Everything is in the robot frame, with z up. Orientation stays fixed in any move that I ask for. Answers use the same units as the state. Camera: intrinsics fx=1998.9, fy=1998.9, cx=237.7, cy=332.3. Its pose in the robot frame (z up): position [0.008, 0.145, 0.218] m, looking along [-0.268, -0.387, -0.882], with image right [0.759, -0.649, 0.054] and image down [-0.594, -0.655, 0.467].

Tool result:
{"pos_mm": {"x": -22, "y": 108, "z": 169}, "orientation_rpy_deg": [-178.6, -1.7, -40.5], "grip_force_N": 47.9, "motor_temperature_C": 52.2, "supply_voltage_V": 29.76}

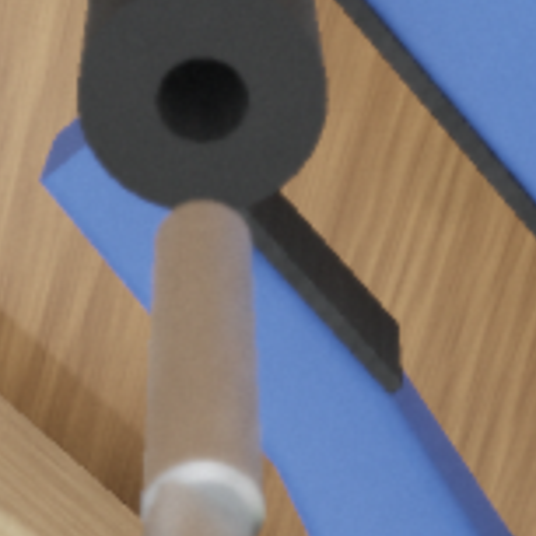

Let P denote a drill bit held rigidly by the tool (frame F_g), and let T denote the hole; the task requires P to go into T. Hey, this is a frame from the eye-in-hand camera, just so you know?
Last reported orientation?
[-178.6, -1.7, -40.5]
